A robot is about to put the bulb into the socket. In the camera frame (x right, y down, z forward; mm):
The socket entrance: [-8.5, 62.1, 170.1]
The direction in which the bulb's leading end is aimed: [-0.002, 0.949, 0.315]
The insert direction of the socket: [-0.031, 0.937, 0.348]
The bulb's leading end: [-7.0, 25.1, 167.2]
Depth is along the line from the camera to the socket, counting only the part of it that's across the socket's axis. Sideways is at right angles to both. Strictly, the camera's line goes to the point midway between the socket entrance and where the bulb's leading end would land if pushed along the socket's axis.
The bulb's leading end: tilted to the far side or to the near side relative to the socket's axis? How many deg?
near side, 2 degrees
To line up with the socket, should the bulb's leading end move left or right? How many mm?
left, 1 mm
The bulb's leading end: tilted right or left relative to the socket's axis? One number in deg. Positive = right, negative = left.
2
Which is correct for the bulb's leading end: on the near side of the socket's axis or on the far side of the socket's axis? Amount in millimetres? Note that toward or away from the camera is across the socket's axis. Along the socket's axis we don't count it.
far side, 10 mm
